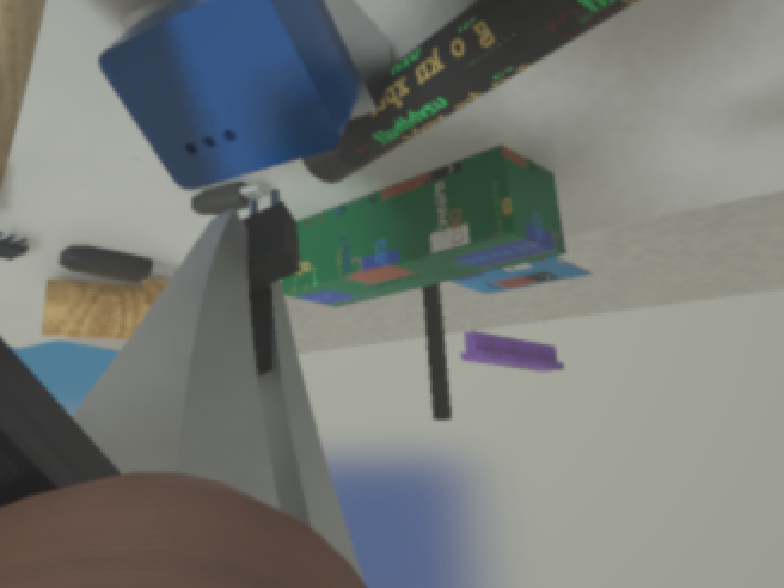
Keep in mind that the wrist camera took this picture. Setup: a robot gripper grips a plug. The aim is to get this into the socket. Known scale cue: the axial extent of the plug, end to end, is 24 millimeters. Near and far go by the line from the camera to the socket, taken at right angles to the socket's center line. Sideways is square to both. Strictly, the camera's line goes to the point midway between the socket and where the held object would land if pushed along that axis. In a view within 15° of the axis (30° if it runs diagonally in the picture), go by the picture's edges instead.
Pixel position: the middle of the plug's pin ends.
(253, 202)

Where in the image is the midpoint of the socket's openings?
(209, 143)

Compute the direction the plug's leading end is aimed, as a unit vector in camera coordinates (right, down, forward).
[0.01, -0.58, 0.81]

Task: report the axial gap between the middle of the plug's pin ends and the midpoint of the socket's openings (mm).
2.1 mm

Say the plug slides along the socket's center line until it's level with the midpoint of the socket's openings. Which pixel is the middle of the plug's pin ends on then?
(257, 196)

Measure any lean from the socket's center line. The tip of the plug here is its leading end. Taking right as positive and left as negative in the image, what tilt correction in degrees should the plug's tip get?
16°

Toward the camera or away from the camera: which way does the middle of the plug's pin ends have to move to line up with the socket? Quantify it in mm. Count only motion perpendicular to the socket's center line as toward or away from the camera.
toward, 5.0 mm

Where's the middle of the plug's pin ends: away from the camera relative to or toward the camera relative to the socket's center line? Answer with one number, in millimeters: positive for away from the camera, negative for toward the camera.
5.0

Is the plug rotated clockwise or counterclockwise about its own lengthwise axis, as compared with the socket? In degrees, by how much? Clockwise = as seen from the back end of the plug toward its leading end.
0 degrees

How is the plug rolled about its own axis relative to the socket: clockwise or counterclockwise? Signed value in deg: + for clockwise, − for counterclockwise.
0

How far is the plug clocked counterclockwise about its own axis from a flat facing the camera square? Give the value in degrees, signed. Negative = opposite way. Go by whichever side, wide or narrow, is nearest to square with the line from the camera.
30

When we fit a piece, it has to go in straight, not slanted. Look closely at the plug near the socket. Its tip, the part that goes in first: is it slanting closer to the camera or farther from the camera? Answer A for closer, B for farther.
B

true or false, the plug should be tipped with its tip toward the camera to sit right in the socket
true

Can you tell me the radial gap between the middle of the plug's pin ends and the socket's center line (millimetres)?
15.2 mm
